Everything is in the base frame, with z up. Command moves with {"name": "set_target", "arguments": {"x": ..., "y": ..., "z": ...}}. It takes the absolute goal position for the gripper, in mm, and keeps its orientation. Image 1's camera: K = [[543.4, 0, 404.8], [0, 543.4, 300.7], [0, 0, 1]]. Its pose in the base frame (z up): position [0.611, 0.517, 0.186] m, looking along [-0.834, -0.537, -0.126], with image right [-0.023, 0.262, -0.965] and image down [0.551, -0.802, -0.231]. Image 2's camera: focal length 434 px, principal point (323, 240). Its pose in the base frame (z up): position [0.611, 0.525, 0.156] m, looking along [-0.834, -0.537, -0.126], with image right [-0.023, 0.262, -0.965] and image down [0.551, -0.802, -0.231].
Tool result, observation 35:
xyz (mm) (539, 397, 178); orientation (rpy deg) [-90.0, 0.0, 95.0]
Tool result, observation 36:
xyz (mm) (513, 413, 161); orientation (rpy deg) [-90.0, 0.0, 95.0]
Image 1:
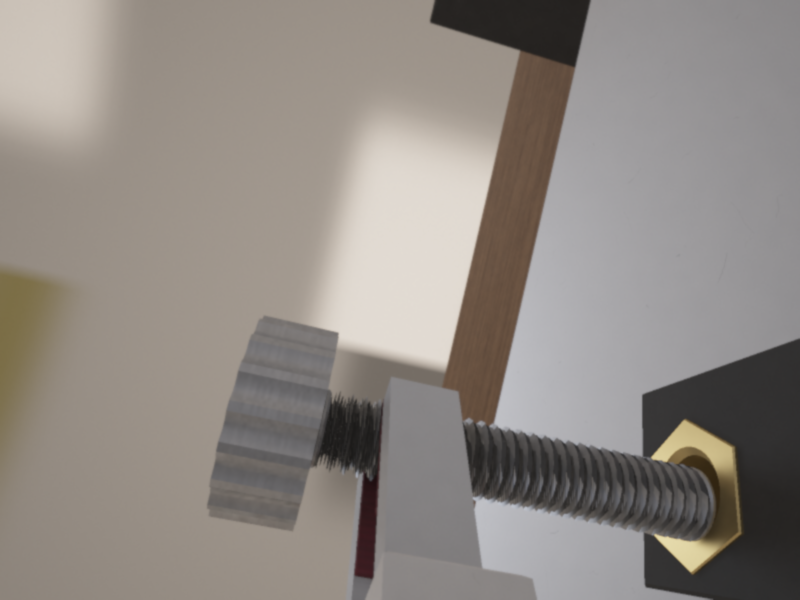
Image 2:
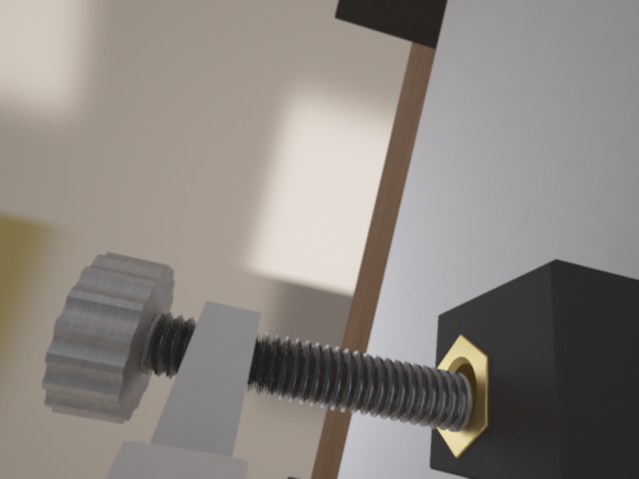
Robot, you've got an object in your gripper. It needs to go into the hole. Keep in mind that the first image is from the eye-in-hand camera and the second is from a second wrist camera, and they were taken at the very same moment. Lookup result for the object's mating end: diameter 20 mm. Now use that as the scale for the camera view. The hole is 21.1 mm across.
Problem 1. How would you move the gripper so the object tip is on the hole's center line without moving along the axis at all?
{"name": "set_target", "arguments": {"x": 508, "y": 412, "z": 161}}
